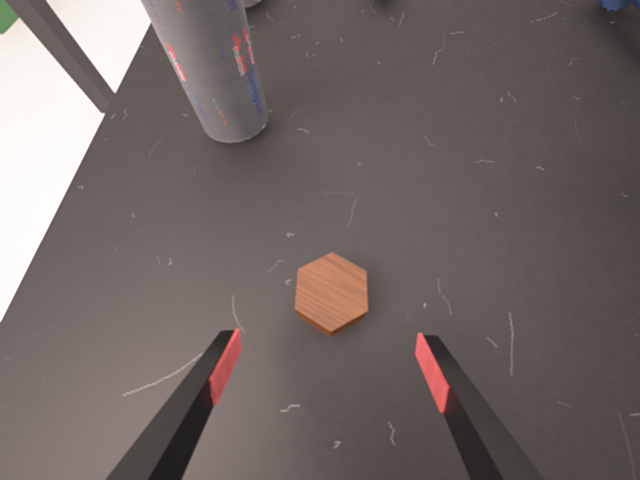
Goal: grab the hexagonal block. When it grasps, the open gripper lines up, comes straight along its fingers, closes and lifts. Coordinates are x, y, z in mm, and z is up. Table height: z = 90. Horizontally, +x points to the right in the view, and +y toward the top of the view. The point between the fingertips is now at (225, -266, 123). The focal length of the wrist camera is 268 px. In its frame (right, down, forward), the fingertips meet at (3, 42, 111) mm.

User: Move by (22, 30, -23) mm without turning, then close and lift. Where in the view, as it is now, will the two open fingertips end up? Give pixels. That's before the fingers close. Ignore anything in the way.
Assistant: (300, 286) and (436, 289)

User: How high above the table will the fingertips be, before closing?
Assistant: 10 mm

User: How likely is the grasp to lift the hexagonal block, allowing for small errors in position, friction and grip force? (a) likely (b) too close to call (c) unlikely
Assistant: b
